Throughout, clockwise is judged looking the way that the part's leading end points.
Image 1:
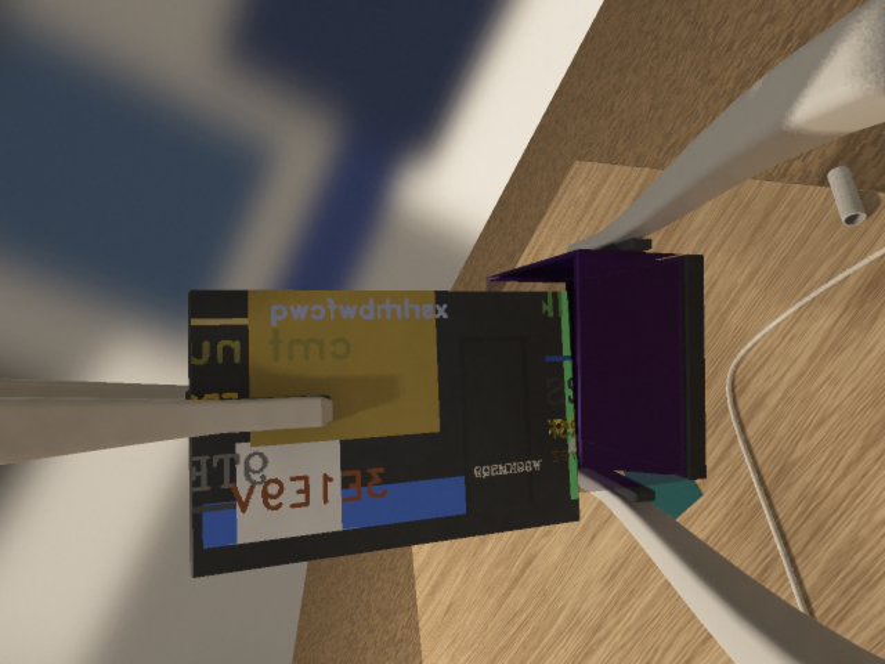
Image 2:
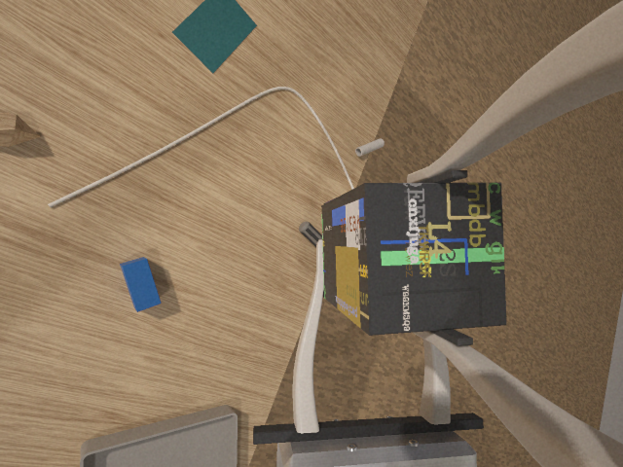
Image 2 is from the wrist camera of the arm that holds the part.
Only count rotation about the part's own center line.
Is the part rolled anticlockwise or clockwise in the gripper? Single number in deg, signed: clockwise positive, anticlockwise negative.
0

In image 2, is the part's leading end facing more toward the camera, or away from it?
away

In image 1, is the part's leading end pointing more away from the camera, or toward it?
away
